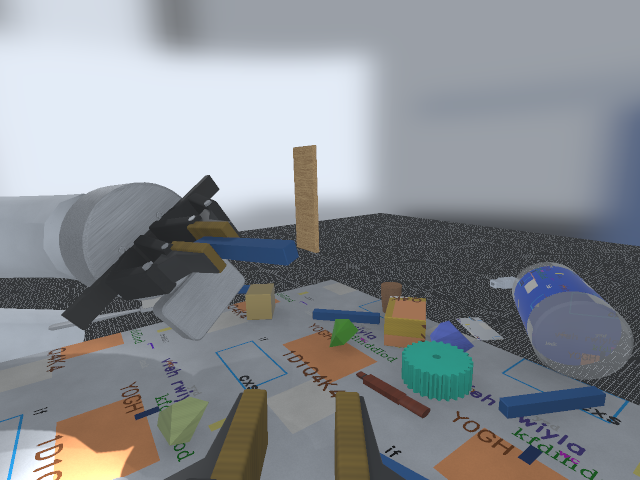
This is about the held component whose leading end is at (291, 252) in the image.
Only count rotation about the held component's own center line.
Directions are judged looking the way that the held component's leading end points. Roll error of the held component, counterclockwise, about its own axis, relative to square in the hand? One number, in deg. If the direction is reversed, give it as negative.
19

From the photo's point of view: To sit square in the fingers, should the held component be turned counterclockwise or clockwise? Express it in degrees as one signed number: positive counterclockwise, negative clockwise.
19
